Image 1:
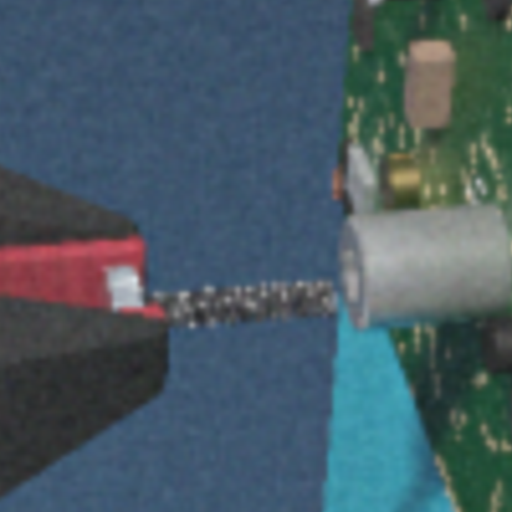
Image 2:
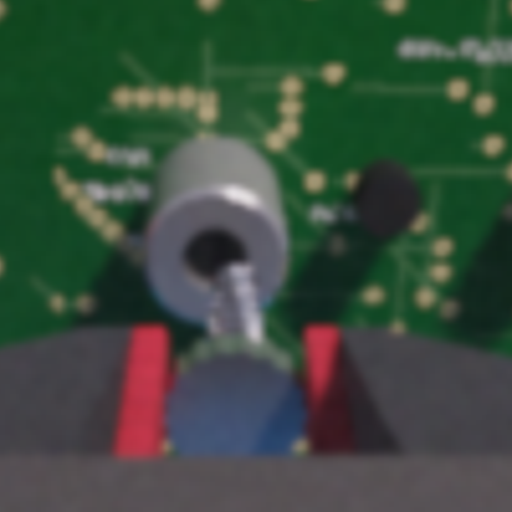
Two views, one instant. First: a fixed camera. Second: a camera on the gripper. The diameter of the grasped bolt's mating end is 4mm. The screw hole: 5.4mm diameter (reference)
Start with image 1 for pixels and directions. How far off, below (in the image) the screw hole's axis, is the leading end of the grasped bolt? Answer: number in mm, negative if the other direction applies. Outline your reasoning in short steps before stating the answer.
Tip at [331, 297], screw hole at [351, 274]
Gap along the axis ≈ 2.3 mm
Pushed straight in, it lands at [353, 295]
Its miss has a component of 21.7 px toward the bottom of the picture
Scale that way ≈ 9.85 px/mm
Offset = 21.7 / 9.85 = 2.2 mm
Final answer: 2.2
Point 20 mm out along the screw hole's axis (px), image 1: [158, 292]
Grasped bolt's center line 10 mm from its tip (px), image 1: [234, 305]
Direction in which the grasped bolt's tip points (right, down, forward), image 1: [0.99, -0.08, 0.07]
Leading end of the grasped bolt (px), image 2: [235, 288]
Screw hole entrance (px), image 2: [215, 259]
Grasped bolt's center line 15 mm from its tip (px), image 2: [235, 366]
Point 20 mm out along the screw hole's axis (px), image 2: [218, 361]
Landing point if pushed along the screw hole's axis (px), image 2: [234, 278]
